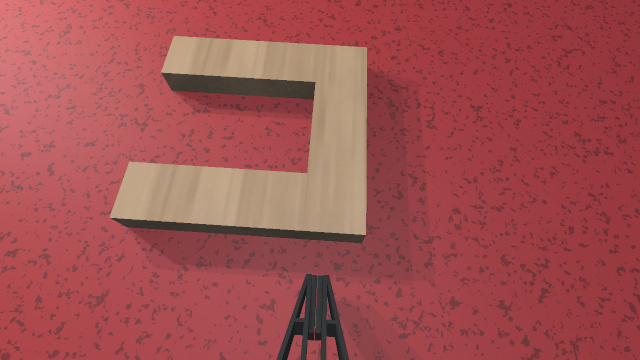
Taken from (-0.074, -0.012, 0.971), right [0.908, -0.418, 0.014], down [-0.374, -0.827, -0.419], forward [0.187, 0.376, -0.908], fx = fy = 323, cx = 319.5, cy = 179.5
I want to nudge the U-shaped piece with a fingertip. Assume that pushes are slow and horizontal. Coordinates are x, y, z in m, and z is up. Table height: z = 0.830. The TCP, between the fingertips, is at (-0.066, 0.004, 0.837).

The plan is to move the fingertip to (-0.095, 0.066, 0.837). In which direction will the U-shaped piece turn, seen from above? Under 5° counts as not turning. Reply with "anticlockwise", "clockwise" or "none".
clockwise

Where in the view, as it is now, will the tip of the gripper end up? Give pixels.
(202, 179)
